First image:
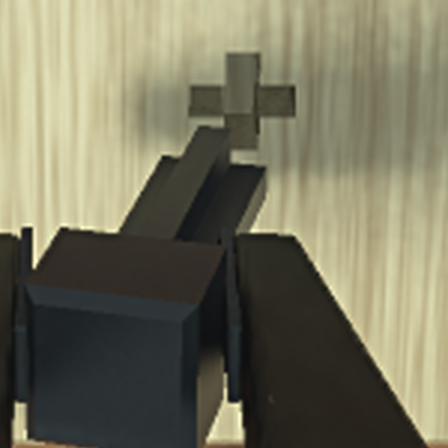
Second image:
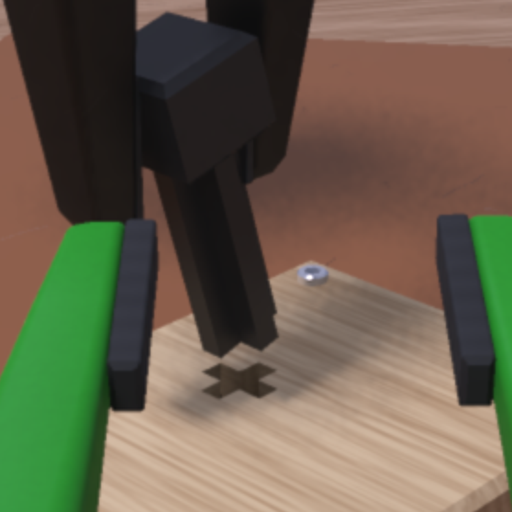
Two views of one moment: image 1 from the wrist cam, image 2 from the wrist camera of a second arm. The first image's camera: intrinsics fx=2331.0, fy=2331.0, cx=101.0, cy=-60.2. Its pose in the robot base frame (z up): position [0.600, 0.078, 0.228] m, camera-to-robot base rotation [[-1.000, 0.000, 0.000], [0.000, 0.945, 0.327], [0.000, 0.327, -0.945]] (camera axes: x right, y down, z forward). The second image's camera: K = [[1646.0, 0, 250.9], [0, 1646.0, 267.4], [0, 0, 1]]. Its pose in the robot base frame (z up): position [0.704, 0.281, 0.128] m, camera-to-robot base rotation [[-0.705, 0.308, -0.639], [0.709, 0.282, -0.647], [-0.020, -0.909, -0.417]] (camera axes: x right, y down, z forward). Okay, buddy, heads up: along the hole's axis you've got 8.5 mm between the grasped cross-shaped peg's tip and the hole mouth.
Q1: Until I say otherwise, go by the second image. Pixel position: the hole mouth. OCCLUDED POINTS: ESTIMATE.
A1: [239, 380]
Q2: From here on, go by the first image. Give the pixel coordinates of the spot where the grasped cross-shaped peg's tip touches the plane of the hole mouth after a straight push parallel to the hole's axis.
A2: [209, 135]
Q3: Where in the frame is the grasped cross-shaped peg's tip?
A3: [214, 175]
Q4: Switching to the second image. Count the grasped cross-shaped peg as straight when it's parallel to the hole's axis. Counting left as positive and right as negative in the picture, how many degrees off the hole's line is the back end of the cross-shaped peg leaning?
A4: 11°
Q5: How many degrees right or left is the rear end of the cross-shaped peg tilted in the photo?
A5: 11° left.
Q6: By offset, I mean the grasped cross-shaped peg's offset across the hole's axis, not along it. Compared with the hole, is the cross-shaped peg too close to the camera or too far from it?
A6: Too close
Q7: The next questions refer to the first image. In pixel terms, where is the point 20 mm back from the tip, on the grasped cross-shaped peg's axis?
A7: [160, 279]
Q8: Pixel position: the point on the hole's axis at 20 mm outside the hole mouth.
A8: [256, 198]
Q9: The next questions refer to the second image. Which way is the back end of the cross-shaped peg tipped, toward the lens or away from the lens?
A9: Toward the lens
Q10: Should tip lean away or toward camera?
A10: toward
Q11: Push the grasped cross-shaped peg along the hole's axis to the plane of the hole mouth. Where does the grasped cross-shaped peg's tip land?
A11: [242, 398]
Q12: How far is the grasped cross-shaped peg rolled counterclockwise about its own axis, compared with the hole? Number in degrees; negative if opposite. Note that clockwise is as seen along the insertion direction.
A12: 0
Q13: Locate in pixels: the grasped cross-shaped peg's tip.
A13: [240, 331]
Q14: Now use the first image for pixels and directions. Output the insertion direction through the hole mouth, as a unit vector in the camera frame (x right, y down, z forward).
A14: [0.00, -0.33, 0.95]
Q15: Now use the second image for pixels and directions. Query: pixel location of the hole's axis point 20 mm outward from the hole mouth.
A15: [235, 221]
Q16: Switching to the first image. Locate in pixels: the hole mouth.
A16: [242, 101]
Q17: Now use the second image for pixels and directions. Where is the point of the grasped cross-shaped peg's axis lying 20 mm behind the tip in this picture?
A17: [201, 182]
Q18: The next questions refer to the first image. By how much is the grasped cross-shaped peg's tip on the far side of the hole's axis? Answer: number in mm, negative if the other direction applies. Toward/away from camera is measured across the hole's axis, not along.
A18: 2.9
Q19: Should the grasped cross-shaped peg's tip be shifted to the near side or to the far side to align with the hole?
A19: Near side
